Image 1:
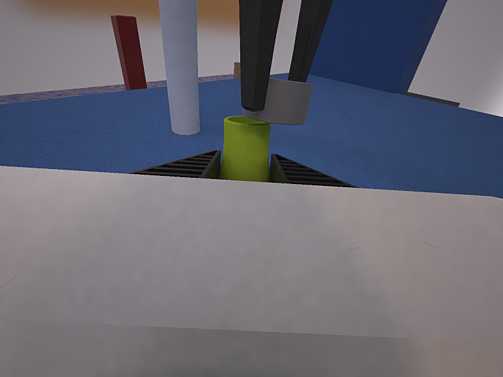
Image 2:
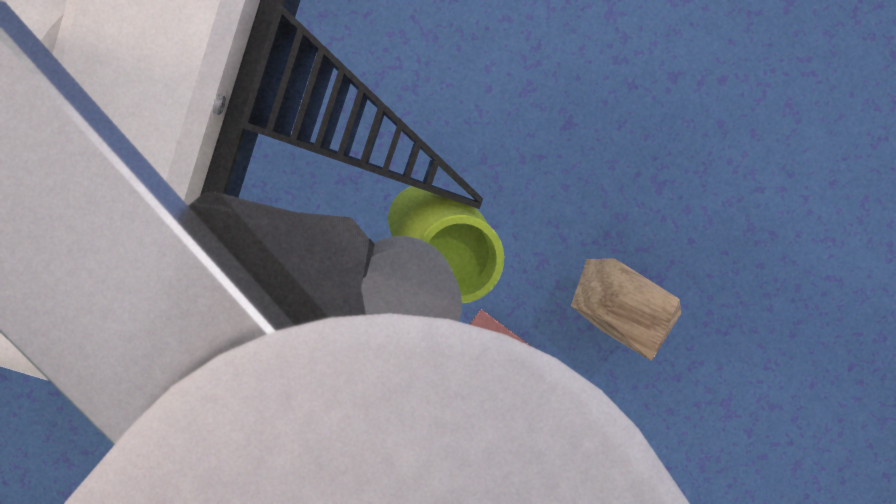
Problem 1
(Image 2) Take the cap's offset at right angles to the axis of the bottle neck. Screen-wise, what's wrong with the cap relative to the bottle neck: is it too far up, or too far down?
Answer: It's too far down on the screen.
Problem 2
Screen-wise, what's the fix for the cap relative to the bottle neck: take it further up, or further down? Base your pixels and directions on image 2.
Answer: Take it further up on the screen.
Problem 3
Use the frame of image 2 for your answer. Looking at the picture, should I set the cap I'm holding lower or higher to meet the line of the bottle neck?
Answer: higher
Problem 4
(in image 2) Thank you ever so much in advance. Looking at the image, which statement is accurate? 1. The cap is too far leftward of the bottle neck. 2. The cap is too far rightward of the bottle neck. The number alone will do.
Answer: 1
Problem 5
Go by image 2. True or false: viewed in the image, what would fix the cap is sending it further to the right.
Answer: True
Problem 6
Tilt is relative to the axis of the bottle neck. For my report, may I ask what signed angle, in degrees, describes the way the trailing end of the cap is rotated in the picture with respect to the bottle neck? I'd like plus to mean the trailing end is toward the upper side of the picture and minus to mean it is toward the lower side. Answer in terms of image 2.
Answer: -4°
